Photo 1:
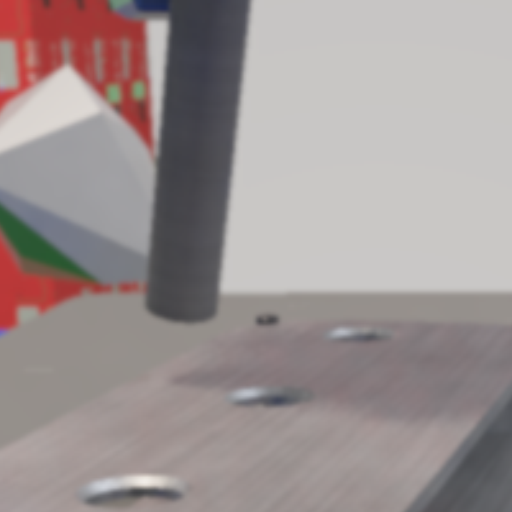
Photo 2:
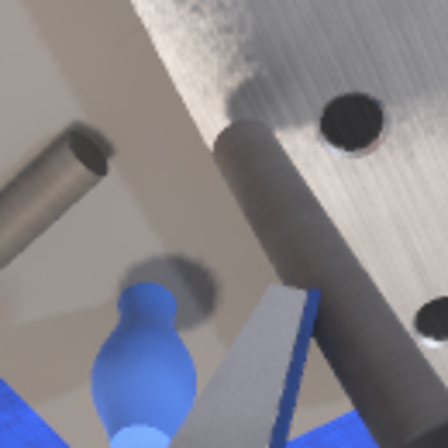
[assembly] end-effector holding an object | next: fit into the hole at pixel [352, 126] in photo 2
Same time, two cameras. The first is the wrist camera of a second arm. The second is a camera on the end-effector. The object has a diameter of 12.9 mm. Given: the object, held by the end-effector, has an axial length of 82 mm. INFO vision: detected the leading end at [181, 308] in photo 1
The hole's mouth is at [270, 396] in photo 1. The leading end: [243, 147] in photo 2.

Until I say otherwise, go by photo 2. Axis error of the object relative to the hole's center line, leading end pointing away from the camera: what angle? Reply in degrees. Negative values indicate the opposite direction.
-7
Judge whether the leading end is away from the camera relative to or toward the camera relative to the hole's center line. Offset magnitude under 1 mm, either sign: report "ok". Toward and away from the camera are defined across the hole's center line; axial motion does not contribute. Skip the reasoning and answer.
toward
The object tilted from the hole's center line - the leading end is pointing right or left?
left
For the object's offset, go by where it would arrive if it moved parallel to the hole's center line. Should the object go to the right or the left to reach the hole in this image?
The right
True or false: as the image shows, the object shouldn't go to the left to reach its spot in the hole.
True
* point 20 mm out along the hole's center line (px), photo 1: [265, 278]
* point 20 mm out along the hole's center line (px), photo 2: [366, 174]
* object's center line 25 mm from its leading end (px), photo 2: [288, 220]
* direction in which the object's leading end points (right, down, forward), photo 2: [-0.39, -0.41, 0.83]
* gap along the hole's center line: 12.7 mm
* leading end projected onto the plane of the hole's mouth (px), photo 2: [241, 117]
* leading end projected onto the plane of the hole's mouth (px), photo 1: [185, 378]
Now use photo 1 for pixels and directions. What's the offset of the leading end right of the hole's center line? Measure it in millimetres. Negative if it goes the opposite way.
-14.7
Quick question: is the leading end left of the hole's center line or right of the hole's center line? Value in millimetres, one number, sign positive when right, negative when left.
-14.7
